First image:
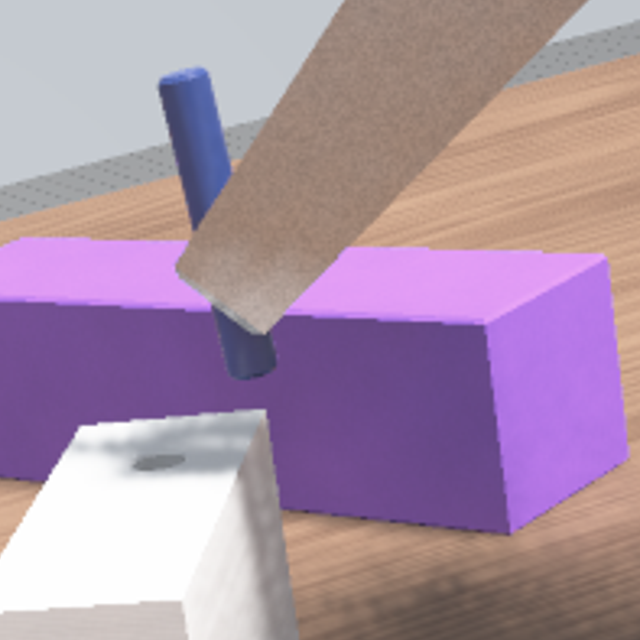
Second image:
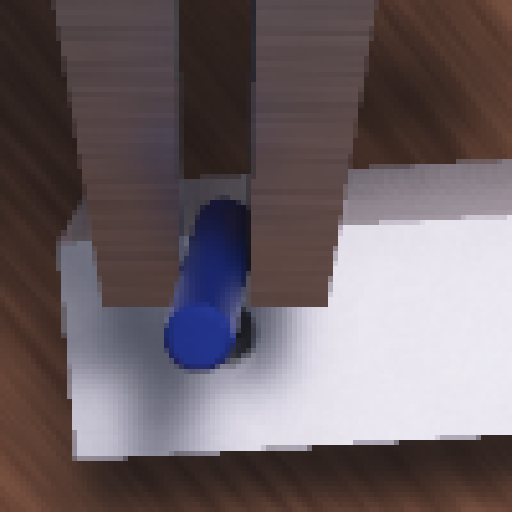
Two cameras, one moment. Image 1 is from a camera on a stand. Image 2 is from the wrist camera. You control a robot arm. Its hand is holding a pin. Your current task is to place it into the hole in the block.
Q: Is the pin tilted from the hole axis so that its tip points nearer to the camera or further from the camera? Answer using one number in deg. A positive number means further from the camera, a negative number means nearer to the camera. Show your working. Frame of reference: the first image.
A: If it were straight, the pin would be seen about 74° from end-on
It's seen about 77° from end-on
Its back end leans 77 - 74 = 3° further from the camera, so its tip points nearer to the camera
Final answer: -3

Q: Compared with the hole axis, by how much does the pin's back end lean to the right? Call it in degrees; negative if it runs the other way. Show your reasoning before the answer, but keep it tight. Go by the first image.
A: Tip at (254, 373)
30 mm back along its center line: (185, 91)
If it were straight, that would be at (212, 88)
The difference has a component of 26.0 px to the left
At about 10.13 px/mm, that's 26.0 / 10.13 = 2.6 mm
Its back end leans asin(2.6 / 30) = 5° that way, so its tip points to the right
Final answer: -5

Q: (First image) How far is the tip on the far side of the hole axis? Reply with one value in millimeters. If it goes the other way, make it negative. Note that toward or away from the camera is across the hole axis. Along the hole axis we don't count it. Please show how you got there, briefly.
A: The first image: tip at (254, 373), hole at (158, 460)
The second image: tip at (225, 225), hole at (224, 333)
Let g be the gap along the axis, d the offset away from the first image's camera, and s the offset to the right in the first image
s ≈ 11.1 mm
In the first image it looks 7.3 mm out along the axis: 0.95 g + 0.3 d - 0.01 s = 7.3
In the second image it looks -1.0 mm across the axis (right is positive): -0.93 d - 0.37 s = -1.0
Solving: g = 8.9 mm, d = -3.3 mm
Final answer: -3.3
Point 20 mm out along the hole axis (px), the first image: (129, 278)
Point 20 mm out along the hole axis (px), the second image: (217, 385)
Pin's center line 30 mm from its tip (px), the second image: (200, 332)
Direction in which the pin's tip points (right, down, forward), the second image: [0.07, -0.27, 0.96]
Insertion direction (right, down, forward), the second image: [0.03, -0.17, 0.98]
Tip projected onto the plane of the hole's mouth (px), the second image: (227, 209)
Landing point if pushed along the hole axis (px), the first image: (266, 454)

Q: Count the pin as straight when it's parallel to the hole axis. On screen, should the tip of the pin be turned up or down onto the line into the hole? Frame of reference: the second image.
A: down
